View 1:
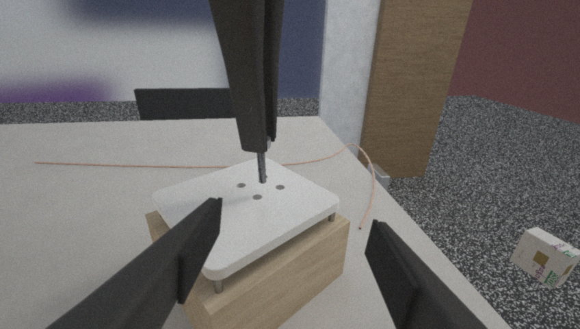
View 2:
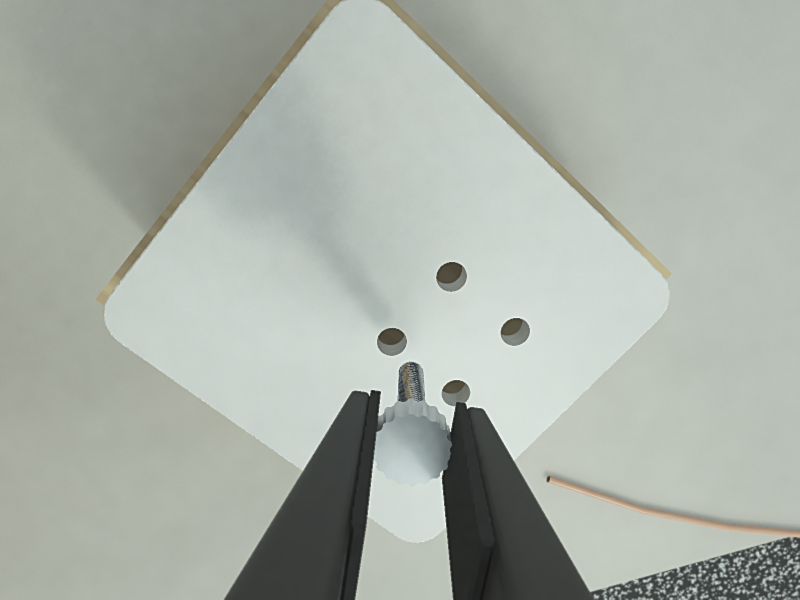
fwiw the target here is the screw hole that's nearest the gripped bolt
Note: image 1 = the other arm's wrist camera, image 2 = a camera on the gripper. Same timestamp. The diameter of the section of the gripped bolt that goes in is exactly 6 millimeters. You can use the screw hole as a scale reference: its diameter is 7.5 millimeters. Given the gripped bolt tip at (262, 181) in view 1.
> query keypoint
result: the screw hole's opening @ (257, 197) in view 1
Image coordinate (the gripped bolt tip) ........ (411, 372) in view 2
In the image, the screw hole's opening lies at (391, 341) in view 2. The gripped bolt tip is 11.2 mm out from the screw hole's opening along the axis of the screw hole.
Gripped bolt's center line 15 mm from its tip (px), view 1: (261, 164)
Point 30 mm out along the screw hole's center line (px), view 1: (255, 160)
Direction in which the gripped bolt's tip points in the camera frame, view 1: [0.00, 0.86, 0.50]
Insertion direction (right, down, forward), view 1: [-0.02, 0.90, 0.44]
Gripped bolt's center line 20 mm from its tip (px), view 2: (411, 412)
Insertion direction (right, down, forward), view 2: [-0.06, -0.29, 0.96]
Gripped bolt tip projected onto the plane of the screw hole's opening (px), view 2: (407, 354)
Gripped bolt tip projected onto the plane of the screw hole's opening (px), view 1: (262, 194)
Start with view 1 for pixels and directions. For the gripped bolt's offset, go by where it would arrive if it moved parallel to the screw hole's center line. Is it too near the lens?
No
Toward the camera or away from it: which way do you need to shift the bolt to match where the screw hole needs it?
Toward
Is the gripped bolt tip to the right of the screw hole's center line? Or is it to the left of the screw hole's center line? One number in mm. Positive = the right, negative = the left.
4
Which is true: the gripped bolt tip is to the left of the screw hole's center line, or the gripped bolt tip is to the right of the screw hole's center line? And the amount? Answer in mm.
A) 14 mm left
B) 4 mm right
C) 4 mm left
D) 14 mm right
B
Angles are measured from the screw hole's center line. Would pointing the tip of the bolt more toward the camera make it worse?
No
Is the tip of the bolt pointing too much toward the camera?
No
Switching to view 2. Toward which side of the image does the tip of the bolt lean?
Right
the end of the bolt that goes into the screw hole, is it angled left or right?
right
